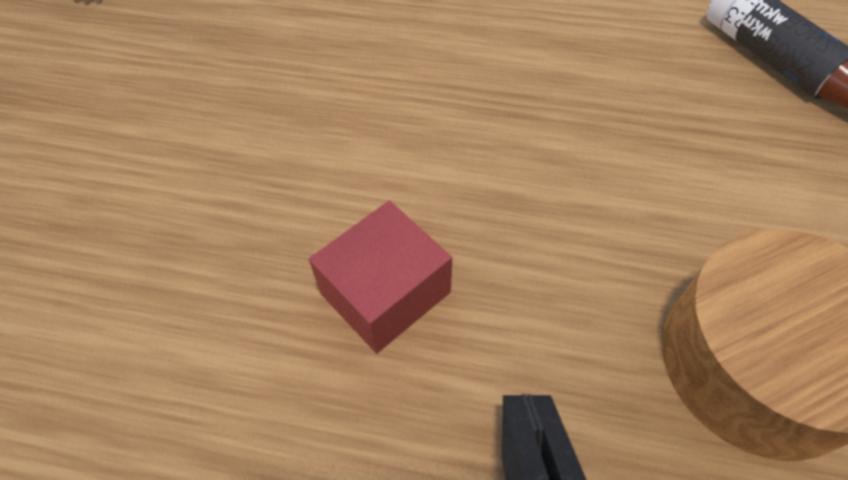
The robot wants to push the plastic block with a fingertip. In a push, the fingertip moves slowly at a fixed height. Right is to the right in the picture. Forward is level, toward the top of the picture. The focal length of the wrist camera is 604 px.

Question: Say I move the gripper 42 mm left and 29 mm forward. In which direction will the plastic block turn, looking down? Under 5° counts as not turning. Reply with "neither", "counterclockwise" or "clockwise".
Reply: clockwise

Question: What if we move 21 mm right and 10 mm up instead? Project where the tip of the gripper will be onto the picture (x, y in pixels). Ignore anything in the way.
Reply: (623, 412)

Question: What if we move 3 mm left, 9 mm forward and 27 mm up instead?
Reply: (524, 347)
